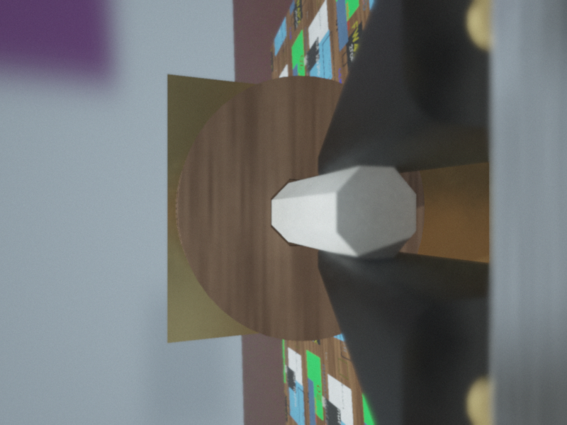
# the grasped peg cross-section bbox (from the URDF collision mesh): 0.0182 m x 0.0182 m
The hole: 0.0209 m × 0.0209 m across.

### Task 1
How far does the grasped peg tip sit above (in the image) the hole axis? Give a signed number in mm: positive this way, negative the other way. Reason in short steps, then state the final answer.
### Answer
Tip at (299, 212), hole at (302, 212)
Gap along the axis ≈ 0.2 mm
Pushed straight in, it lands at (299, 212)
Its miss has a component of 0.2 px up in the image
Scale that way ≈ 3.18 px/mm
Offset = 0.2 / 3.18 = 0.1 mm
Answer: 0.1

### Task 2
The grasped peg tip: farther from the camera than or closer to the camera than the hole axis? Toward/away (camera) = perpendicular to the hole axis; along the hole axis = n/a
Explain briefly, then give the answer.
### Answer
Tip at (299, 212), hole at (302, 212)
Gap along the axis ≈ 0.2 mm
Pushed straight in, it lands at (299, 212)
Its miss has a component of 3.0 px closer to the camera
Scale that way ≈ 2.98 px/mm
Offset = 3.0 / 2.98 = 1.0 mm
Answer: Closer
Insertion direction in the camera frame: [-0.31, 0.00, 0.95]
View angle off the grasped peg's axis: 21 deg
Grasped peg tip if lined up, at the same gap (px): (302, 212)
